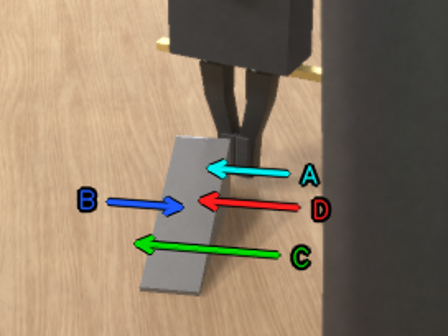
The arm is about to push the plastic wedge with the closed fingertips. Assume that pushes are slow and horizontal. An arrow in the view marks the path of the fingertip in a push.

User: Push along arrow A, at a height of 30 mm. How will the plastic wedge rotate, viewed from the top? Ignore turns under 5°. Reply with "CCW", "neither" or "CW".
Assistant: CCW

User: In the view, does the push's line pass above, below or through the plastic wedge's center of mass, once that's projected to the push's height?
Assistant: Above it

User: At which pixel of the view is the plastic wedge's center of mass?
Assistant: (192, 206)

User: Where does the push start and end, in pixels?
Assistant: From (287, 173) to (210, 168)
